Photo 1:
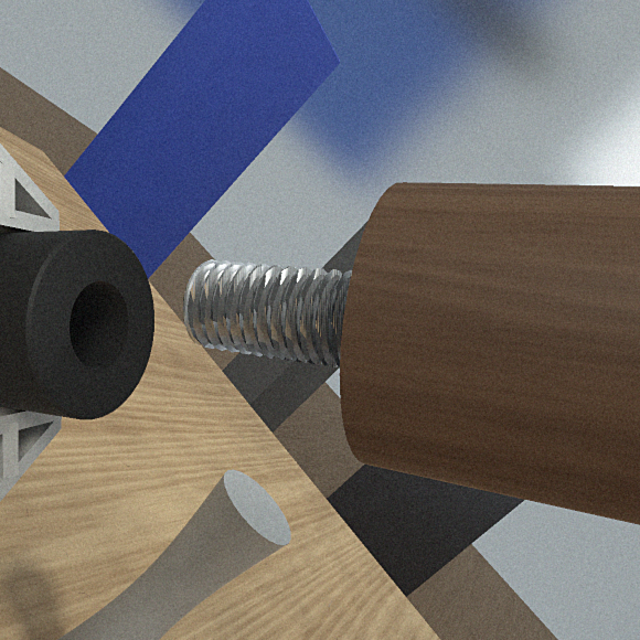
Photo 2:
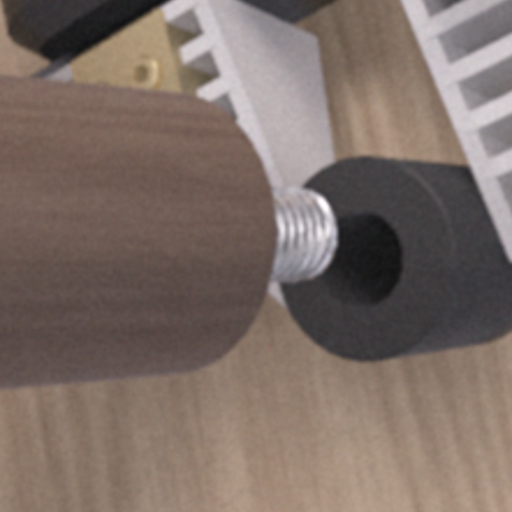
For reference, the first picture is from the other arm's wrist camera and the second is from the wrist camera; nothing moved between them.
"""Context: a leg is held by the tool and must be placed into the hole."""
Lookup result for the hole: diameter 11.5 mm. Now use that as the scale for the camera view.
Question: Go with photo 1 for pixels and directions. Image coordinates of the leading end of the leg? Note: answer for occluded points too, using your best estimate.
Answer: [206, 303]

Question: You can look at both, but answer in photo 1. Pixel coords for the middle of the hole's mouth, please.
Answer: [100, 325]

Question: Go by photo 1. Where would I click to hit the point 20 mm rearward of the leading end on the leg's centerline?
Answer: [380, 324]

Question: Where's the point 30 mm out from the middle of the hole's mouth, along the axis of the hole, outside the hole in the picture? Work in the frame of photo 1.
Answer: [321, 339]

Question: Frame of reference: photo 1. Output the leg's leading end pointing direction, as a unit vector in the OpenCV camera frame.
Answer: [-0.85, -0.12, 0.52]

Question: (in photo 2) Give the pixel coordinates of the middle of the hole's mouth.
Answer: [360, 259]

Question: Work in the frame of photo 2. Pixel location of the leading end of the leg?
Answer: [300, 234]

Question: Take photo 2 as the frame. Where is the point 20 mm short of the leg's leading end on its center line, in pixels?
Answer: [173, 233]

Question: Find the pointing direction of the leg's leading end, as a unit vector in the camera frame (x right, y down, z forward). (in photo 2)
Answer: [0.66, -0.03, 0.75]

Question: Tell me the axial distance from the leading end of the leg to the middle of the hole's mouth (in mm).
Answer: 16.8

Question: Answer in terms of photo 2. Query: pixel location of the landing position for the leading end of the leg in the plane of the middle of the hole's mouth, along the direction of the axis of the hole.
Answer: [378, 234]

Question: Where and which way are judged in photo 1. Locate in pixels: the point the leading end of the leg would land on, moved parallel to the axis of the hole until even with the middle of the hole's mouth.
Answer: [92, 299]

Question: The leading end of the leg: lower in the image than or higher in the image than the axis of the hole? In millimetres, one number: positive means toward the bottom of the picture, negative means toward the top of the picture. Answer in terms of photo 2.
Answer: -2.9

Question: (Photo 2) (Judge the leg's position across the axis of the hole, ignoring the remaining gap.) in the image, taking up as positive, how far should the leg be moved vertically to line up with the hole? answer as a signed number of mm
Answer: -2.9 mm

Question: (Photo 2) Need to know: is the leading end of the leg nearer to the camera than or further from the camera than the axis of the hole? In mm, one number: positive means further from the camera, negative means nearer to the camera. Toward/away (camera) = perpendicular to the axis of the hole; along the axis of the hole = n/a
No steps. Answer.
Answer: -2.5

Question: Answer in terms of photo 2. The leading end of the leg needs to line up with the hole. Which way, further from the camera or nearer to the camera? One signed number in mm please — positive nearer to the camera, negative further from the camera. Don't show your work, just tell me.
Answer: -2.5

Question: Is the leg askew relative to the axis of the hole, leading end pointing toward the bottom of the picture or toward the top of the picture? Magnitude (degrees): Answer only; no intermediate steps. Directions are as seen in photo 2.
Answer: 0 degrees

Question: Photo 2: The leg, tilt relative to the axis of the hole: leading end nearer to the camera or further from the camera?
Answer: Nearer

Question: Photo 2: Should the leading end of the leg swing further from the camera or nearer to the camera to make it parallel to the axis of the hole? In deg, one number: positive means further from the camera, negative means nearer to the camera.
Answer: +4

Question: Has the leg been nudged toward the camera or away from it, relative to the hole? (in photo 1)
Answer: Toward it

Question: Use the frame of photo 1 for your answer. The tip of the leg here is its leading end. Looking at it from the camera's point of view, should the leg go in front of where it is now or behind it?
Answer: behind
